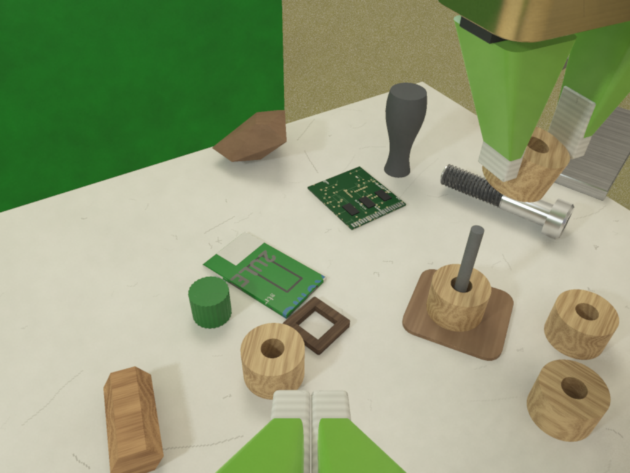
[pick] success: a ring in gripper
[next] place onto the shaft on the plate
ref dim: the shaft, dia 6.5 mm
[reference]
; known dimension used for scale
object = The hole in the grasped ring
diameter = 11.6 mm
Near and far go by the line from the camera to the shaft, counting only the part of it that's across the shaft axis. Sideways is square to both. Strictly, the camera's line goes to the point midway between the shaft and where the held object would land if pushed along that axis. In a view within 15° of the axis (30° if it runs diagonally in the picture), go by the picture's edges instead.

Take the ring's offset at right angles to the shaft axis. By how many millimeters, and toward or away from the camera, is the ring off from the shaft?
13 mm away from the camera.

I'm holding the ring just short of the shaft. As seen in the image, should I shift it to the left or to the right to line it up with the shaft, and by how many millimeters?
To the left, 9 mm

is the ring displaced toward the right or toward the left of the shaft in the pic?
toward the right

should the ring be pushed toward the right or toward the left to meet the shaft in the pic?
toward the left

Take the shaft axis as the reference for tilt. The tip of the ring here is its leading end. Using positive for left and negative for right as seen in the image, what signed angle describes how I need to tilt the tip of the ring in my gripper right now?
-14°
